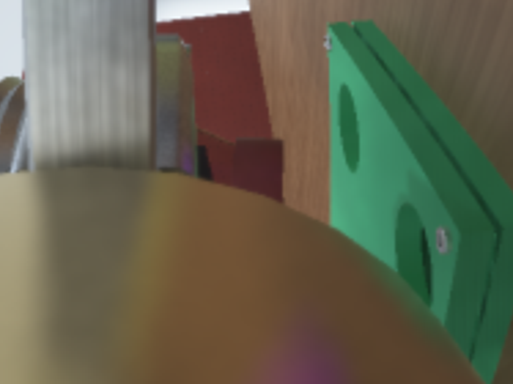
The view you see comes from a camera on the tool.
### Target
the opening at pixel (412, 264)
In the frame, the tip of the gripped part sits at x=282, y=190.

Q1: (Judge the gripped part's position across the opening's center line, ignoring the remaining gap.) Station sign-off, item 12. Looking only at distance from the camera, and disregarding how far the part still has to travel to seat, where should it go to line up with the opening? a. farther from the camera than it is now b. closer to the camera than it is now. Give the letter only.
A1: b
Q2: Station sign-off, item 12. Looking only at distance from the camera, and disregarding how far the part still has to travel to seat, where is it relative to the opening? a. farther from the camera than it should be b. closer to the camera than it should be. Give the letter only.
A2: a
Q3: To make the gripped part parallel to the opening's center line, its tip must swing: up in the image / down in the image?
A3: Up
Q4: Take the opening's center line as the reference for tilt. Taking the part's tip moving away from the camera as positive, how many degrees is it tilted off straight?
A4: -4°
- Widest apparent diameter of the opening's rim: 126 px
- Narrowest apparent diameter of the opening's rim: 35 px
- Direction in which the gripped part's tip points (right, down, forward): [0.98, 0.04, -0.17]
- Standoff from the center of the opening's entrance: 29.1 mm
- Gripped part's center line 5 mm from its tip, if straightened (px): x=263, y=192
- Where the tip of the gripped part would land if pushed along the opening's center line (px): x=389, y=178
